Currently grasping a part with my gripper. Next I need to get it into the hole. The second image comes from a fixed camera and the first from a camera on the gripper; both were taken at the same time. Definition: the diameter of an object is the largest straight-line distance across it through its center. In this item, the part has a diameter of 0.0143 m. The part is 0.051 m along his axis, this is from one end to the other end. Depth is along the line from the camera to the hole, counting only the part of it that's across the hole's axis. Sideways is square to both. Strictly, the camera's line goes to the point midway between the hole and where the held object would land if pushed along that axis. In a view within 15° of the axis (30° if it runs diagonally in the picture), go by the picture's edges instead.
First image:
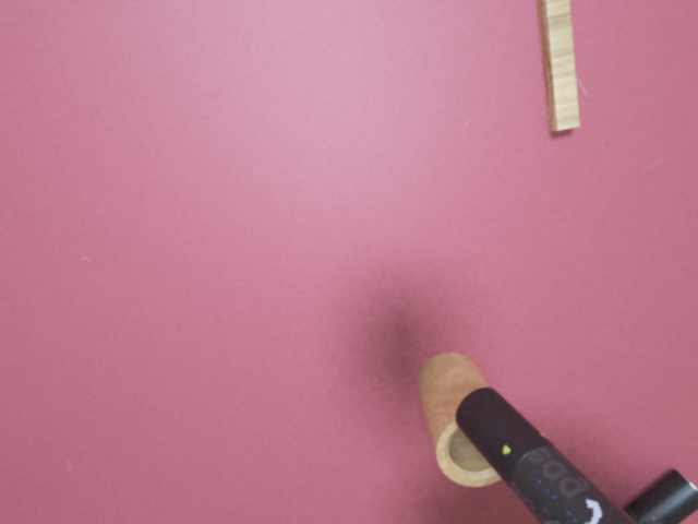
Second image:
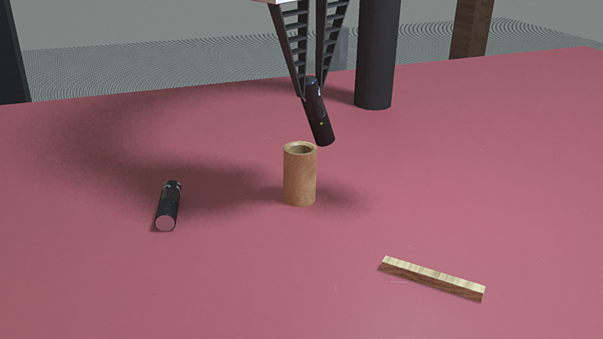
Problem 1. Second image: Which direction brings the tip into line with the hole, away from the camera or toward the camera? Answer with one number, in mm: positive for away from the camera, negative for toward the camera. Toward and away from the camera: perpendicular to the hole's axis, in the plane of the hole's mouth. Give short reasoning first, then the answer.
The second image: tip at (325, 140), hole at (300, 147)
The first image: tip at (477, 409), hole at (477, 450)
Let g be the gap along the axis, d the offset away from the second image's camera, and s the offset to the right in the second image
s ≈ 18.1 mm
In the second image it looks 5.3 mm out along the axis: 0.91 g + 0.41 d - 0.01 s = 5.3
In the first image it looks 4.3 mm across the axis (right is positive): -0.97 d - 0.23 s = 4.3
Solving: g = 10.0 mm, d = -8.7 mm
Answer: 8.7

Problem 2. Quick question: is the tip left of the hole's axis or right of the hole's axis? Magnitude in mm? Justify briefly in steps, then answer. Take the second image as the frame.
Tip at (325, 140), hole at (300, 147)
Gap along the axis ≈ 10.0 mm
Pushed straight in, it lands at (325, 153)
Its miss has a component of 24.9 px right
Scale that way ≈ 1.38 px/mm
Offset = 24.9 / 1.38 = 18.0 mm
Answer: right, 18.0 mm

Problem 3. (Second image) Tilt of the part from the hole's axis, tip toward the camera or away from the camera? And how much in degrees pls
away, 12°

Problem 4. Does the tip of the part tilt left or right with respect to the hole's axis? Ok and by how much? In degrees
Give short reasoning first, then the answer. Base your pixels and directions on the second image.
Tip at (325, 140)
30 mm back along its center line: (313, 105)
If it were straight, that would be at (327, 100)
The difference has a component of 13.4 px left
At about 1.47 px/mm, that's 13.4 / 1.47 = 9.1 mm
Its back end leans asin(9.1 / 30) = 18° that way, so its tip points right
Answer: right, 18°
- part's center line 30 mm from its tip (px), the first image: (557, 493)
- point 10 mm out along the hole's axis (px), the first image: (487, 472)
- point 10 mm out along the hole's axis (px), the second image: (300, 135)
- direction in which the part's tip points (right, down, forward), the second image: [0.29, 0.76, 0.59]
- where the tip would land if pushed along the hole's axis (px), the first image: (468, 390)
